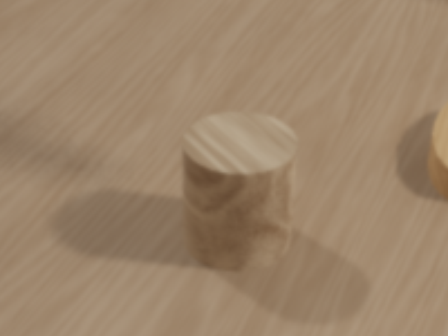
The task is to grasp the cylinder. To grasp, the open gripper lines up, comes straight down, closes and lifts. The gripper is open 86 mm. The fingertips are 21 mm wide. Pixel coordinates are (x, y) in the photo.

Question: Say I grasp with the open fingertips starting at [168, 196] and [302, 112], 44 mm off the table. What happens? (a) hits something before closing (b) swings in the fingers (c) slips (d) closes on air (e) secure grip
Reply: e
